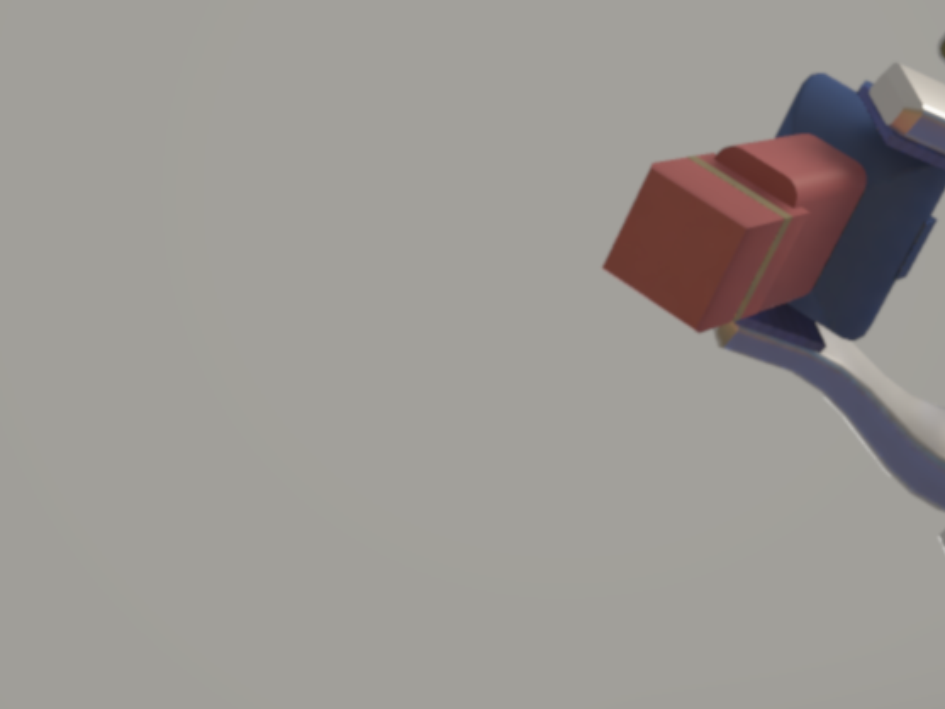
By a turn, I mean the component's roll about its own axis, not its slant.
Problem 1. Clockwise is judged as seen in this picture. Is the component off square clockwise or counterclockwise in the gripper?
counterclockwise
